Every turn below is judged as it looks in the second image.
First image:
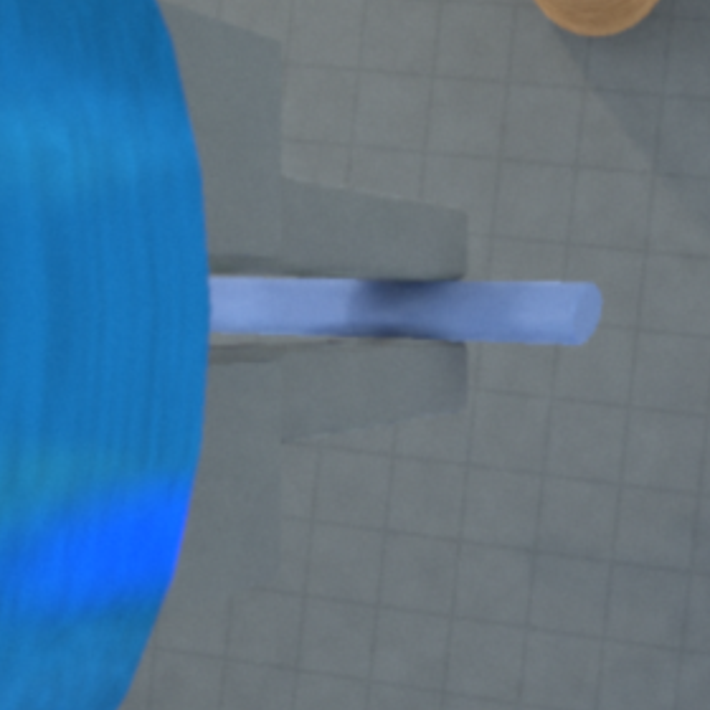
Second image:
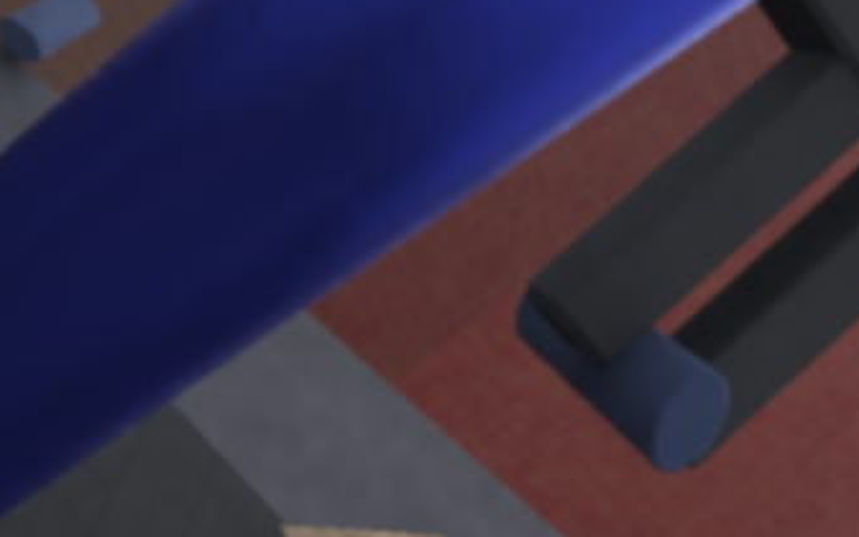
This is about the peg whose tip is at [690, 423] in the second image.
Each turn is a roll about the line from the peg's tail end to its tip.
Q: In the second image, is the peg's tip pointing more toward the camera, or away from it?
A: toward

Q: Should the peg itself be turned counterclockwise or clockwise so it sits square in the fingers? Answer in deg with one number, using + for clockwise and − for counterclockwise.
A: 19
